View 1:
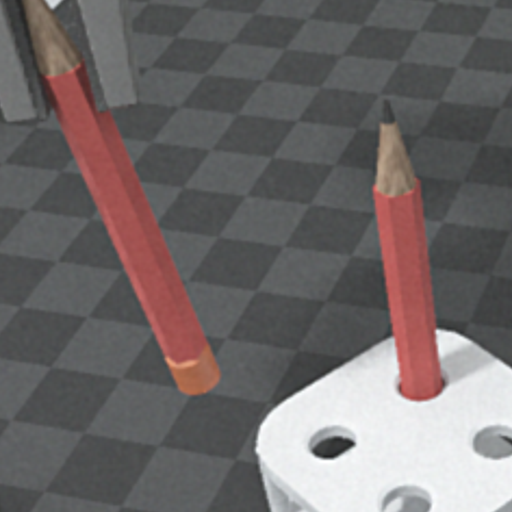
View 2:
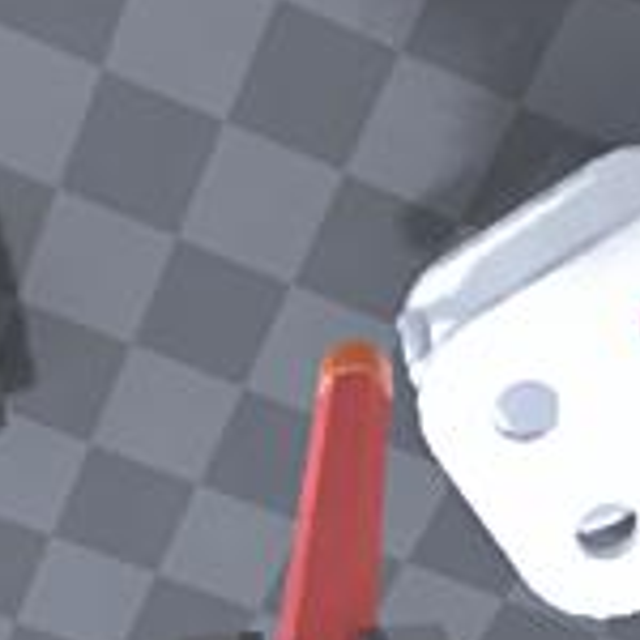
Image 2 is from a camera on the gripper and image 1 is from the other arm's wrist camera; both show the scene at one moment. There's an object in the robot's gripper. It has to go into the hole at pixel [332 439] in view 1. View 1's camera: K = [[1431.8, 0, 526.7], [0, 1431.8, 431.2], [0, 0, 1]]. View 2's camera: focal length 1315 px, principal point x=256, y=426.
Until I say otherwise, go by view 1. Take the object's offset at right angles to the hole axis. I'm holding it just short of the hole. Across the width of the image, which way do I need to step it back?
To the right.
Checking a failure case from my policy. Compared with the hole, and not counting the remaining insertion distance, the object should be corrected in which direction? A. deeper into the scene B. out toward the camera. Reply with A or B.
B
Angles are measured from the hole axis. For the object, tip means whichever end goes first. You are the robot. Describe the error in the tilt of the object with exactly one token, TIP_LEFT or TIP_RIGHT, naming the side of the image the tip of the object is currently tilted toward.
TIP_RIGHT
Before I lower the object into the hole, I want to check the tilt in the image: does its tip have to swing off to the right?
No
